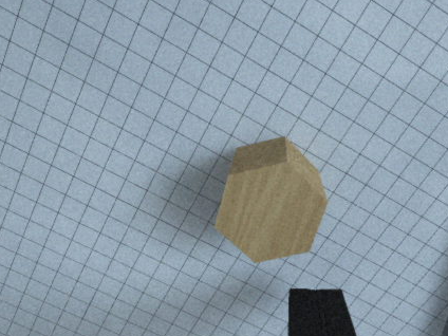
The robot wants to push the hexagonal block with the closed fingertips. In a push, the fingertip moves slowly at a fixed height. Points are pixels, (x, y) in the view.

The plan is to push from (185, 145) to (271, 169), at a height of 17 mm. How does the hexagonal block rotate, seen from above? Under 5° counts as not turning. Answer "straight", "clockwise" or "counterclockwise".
clockwise
